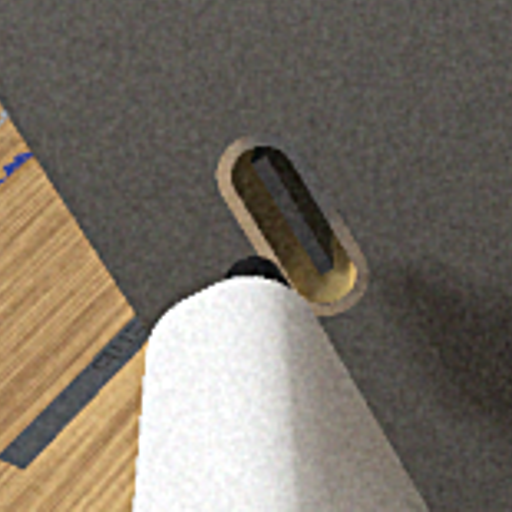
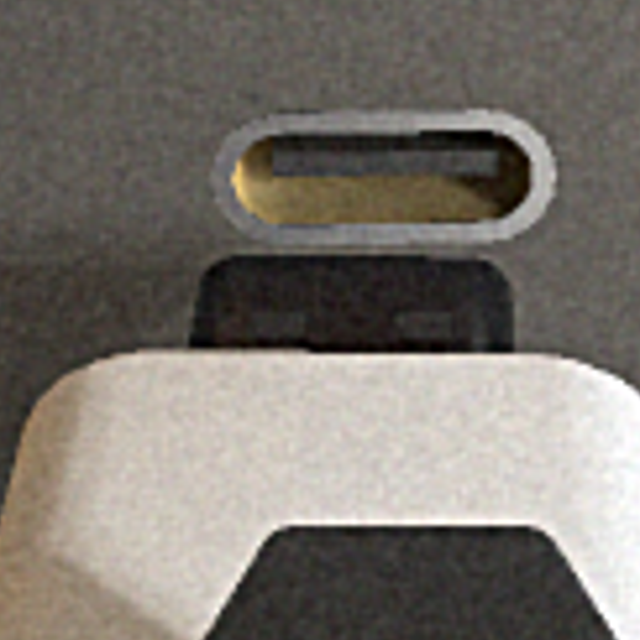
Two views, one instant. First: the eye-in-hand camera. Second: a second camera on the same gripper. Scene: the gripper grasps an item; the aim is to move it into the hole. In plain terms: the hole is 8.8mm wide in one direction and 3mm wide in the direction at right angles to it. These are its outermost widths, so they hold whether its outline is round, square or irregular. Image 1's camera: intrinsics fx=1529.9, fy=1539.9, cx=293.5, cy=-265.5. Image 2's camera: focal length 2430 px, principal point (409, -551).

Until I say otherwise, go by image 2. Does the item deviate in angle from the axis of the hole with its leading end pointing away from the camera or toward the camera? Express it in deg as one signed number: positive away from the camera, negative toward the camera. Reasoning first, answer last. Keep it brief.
Leading end at (354, 291)
10 mm back along its center line: (339, 551)
If it were straight, that would be at (343, 539)
The difference has a component of 12.6 px away from the camera
At about 38.96 px/mm, that's 12.6 / 38.96 = 0.3 mm
Its rear end leans asin(0.3 / 10) = 2° that way, so its leading end points toward the camera
=> -2
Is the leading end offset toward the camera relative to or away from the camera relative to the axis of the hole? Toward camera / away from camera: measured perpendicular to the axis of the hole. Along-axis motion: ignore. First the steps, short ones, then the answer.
Image 2: leading end at (354, 291), hole at (383, 177)
Image 1: leading end at (286, 335), hole at (293, 225)
Let g be the gap along the axis, d the offset away from image 2's camera, and s the offset to the right in image 2
s ≈ -0.7 mm
In image 2 it looks 2.9 mm out along the axis: 0.49 g + 0.87 d + 0.01 s = 2.9
In image 1 it looks 4.4 mm out along the axis: 0.49 g - 0.36 d - 0.79 s = 4.4
Solving: g = 7.3 mm, d = -0.8 mm
=> toward
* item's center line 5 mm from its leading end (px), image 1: (292, 409)
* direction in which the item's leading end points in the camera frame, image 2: [0.01, -0.25, 0.97]
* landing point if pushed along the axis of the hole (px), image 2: (361, 153)
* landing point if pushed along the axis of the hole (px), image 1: (285, 243)
